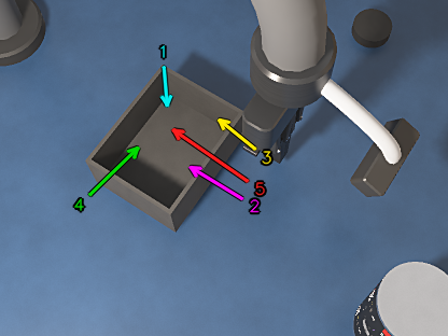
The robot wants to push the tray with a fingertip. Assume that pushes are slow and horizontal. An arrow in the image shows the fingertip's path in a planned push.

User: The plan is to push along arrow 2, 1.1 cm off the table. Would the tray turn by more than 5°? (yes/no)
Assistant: no
